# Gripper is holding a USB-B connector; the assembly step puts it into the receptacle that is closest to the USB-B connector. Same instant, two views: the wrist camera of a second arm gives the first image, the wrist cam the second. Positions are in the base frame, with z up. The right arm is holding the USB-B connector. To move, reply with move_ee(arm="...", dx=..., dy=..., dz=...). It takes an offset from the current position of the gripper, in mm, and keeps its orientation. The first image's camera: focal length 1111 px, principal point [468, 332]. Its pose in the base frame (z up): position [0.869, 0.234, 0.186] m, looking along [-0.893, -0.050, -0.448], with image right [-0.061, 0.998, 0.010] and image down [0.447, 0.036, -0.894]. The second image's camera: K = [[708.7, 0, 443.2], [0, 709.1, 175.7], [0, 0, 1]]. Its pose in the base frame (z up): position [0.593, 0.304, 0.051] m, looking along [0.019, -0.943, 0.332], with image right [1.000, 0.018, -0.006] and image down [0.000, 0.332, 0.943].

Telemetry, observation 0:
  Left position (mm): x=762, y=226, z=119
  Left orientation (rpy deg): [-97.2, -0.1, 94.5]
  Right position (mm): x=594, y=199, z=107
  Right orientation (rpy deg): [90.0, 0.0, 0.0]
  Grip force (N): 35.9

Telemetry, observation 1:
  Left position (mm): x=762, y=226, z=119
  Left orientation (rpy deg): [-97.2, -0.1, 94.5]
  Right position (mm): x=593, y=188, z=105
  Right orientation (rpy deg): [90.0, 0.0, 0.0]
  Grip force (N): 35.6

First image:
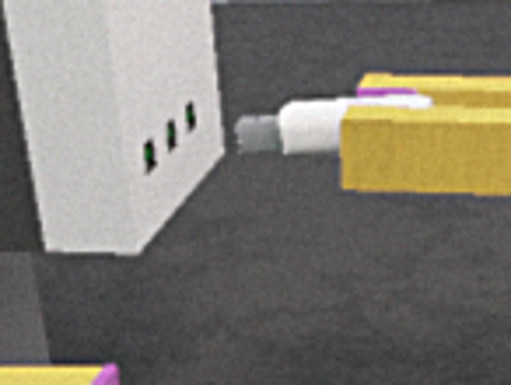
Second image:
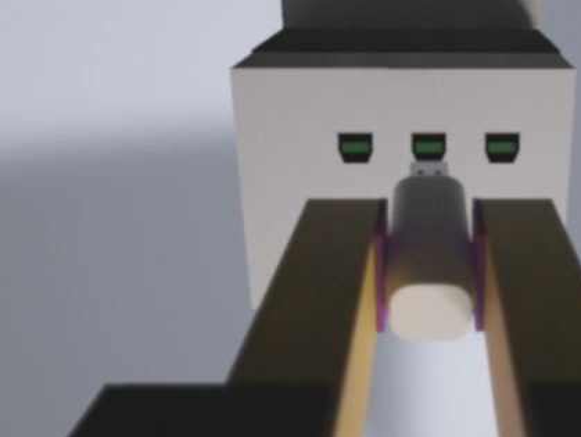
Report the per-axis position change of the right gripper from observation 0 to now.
x=-1, y=-11, z=-2
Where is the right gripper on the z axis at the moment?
105
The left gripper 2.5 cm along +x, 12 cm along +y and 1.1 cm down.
move_ee(arm="left", dx=25, dy=120, dz=-11)
